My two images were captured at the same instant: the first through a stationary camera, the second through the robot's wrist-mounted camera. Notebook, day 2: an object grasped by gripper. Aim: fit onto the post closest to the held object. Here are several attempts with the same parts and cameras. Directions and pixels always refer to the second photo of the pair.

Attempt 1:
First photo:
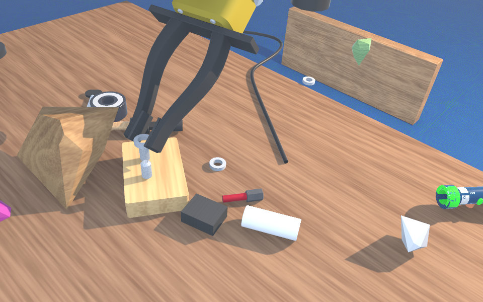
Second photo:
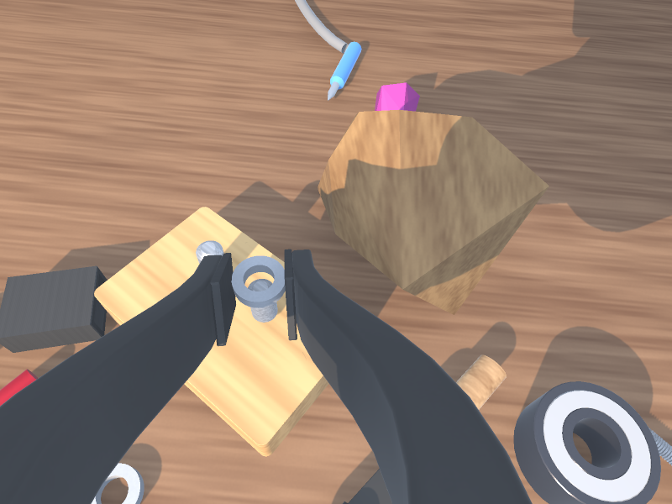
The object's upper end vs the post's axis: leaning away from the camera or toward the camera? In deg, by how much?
0 degrees
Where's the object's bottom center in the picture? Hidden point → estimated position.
x=260, y=284

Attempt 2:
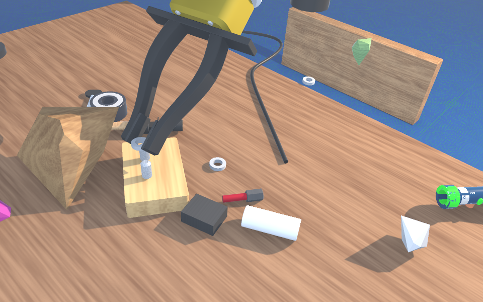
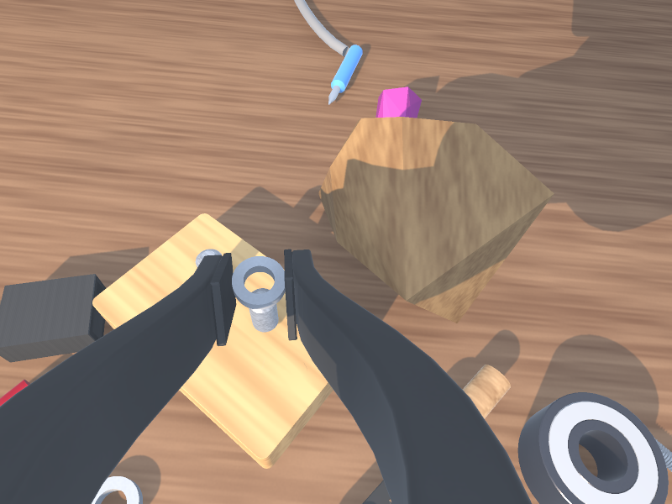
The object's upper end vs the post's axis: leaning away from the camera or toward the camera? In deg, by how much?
6 degrees toward
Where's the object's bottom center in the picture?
x=259, y=285

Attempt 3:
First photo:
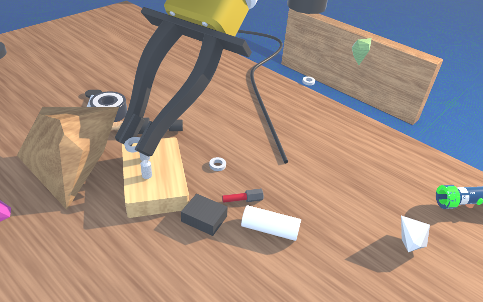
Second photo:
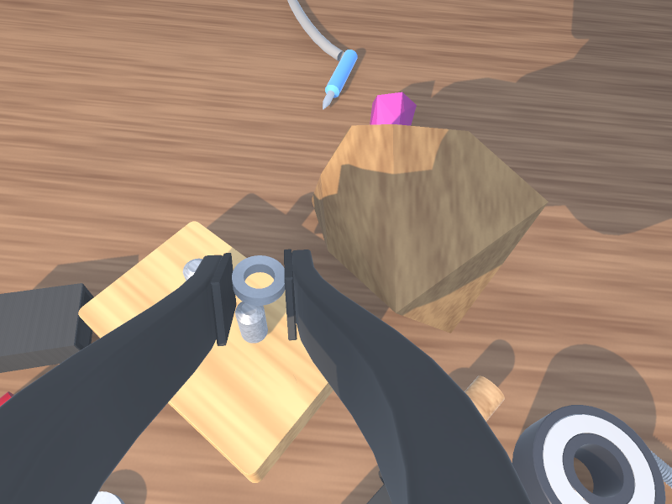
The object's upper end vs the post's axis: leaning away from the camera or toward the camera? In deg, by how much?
5 degrees away
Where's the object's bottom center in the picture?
x=259, y=284
